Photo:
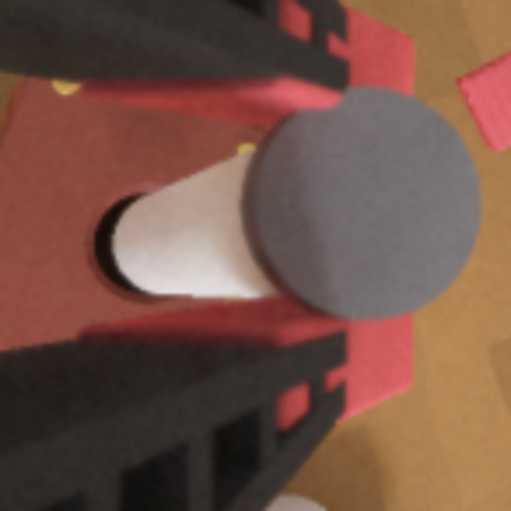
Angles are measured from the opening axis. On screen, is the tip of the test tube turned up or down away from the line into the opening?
down
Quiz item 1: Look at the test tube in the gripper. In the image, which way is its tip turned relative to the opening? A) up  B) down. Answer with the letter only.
B
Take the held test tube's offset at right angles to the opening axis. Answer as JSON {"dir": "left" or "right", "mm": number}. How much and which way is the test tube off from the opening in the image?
{"dir": "right", "mm": 1.0}
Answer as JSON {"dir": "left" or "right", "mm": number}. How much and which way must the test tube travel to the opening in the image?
{"dir": "left", "mm": 1.0}
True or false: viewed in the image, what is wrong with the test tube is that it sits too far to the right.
True
